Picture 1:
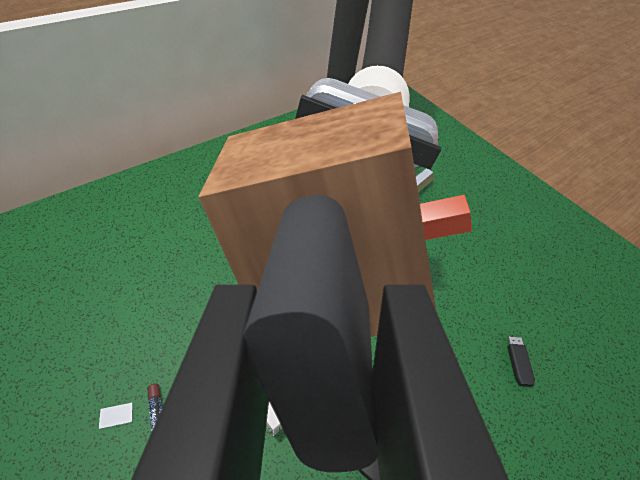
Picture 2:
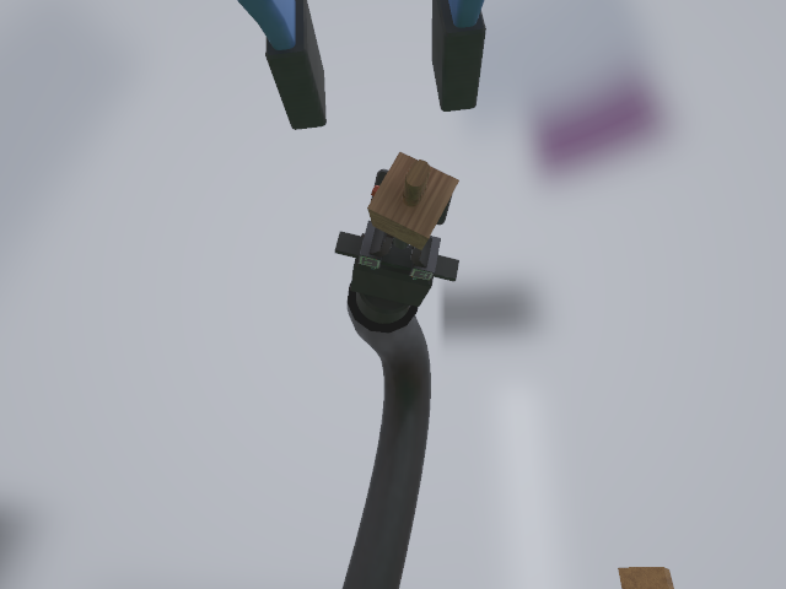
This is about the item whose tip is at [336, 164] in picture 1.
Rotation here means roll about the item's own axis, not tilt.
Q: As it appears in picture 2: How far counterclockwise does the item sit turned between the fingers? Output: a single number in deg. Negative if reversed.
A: -15
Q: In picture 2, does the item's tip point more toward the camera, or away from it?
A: Toward
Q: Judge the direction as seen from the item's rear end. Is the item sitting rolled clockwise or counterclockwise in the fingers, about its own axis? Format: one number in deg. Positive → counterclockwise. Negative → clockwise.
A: 15
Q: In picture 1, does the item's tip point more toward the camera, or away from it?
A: Away
